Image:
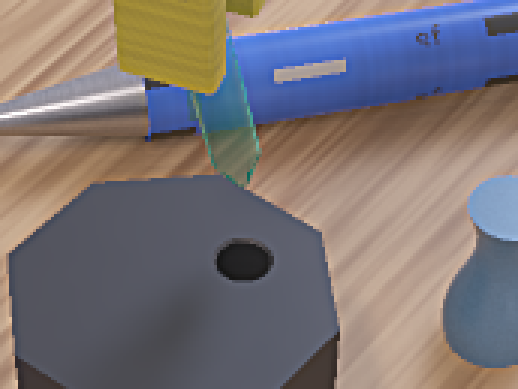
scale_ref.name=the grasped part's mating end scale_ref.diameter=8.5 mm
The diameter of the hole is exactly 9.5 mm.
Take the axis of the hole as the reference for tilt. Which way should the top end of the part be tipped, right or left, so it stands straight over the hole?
It should be tipped right.
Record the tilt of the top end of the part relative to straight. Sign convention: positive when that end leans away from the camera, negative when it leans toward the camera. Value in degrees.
-9°
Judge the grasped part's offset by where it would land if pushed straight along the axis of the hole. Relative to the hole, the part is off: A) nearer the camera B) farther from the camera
B
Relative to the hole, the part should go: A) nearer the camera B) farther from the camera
A
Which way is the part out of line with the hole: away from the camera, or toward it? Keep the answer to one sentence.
It is out of line away from the camera.
